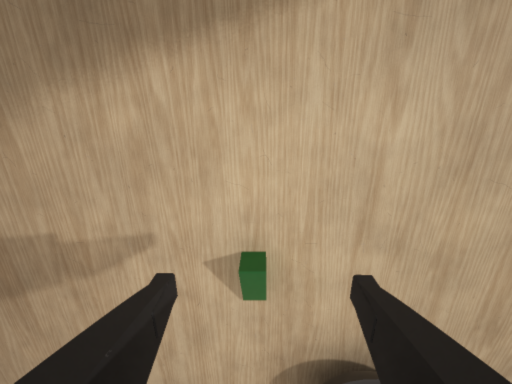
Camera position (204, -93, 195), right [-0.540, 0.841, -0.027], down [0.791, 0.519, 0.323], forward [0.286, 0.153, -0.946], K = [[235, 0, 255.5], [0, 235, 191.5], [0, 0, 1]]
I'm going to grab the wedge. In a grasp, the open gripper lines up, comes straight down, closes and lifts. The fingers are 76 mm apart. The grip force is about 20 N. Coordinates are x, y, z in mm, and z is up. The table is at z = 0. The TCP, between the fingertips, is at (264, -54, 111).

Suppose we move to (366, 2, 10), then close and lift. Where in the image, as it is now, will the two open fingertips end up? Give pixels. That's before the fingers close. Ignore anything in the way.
(215, 308) and (291, 309)

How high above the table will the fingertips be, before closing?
10 mm

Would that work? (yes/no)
no
